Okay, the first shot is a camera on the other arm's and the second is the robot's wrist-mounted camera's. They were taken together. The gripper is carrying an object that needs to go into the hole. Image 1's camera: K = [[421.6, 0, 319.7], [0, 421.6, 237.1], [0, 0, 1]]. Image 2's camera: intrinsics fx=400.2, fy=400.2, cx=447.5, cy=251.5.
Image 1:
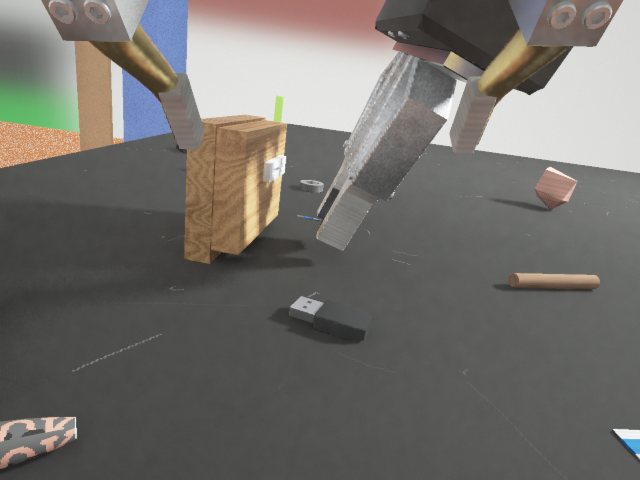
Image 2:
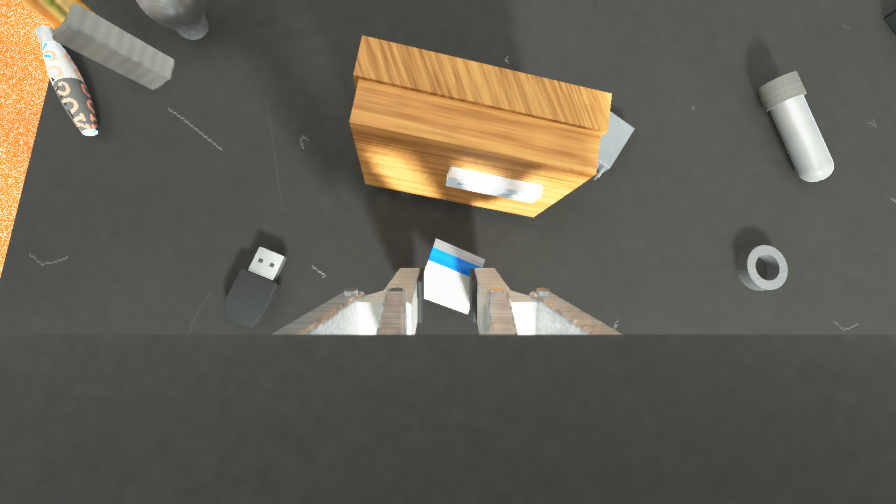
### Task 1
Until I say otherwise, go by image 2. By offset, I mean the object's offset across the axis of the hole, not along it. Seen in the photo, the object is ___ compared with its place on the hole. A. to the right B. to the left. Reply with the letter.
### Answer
B
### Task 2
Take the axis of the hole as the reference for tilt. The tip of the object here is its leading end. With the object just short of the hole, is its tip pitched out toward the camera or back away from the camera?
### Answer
Back away from the camera
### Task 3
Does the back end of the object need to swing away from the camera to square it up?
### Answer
Yes
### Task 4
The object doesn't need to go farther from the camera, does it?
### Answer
No, it doesn't.
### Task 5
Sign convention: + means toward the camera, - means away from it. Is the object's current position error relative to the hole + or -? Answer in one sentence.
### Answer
The error is -.
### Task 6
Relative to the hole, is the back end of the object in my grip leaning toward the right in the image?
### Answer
No
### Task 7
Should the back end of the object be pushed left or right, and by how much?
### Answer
Right, 8°
